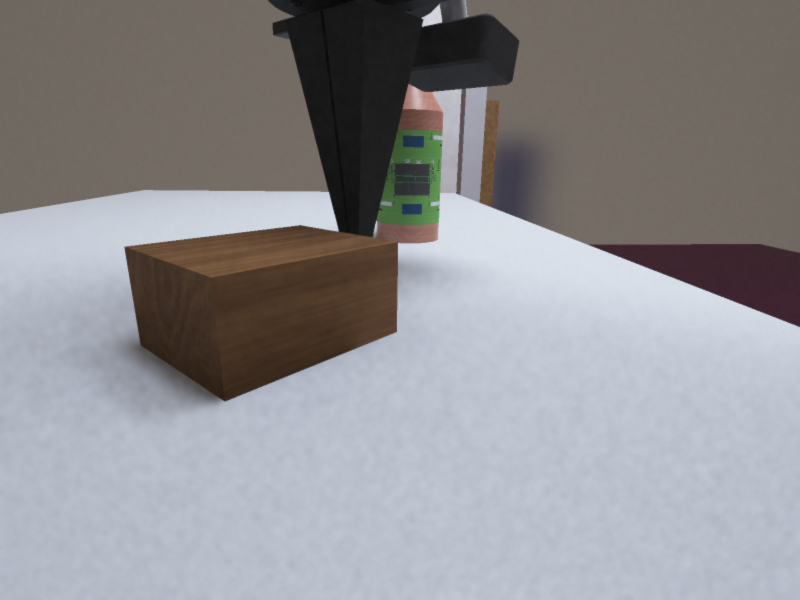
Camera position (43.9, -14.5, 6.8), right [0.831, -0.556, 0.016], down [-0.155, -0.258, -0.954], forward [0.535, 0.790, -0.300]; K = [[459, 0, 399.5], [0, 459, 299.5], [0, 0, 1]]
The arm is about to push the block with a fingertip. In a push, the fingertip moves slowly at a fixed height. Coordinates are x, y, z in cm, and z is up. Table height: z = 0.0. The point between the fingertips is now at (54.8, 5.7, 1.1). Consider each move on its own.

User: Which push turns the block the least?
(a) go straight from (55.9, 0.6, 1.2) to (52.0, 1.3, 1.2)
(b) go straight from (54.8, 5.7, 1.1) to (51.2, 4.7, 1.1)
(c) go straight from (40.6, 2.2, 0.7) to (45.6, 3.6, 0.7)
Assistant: (a)
